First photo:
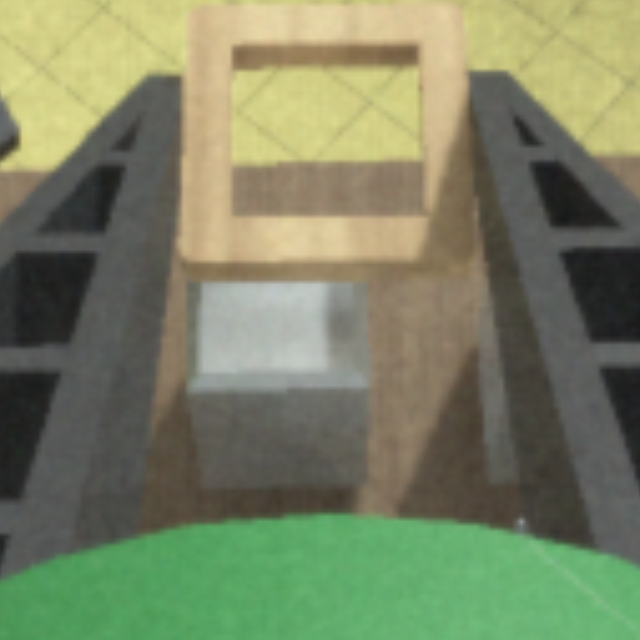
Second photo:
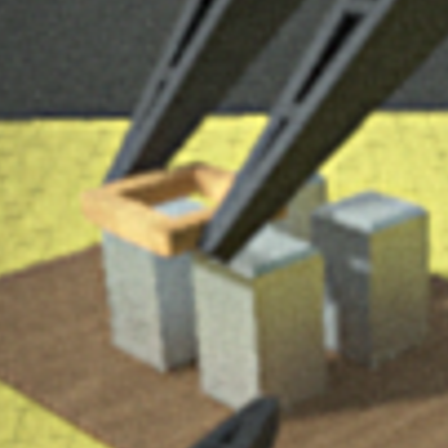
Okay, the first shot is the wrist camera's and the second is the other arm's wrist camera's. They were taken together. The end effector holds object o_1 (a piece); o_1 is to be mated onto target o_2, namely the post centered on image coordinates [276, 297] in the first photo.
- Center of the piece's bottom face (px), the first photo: x=326, y=151
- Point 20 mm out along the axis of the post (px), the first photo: x=270, y=202
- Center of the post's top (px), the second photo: x=256, y=246
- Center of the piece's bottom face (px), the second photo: x=186, y=219
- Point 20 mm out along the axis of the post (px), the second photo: x=250, y=136
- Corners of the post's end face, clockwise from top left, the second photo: x=201, y=246, x=261, y=226, x=312, y=245, x=252, y=267
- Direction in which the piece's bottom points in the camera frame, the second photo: [-0.01, 0.91, 0.42]
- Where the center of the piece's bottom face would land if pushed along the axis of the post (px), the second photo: x=189, y=256
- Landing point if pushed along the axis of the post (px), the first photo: x=327, y=185
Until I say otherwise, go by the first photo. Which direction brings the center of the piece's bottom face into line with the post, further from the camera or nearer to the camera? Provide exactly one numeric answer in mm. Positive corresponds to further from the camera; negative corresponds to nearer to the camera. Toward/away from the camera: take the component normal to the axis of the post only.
-11
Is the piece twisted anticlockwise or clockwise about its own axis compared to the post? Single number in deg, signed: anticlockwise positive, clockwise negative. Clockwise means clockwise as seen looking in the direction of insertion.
-1
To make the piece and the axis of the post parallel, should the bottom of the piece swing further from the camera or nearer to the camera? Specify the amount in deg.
0°
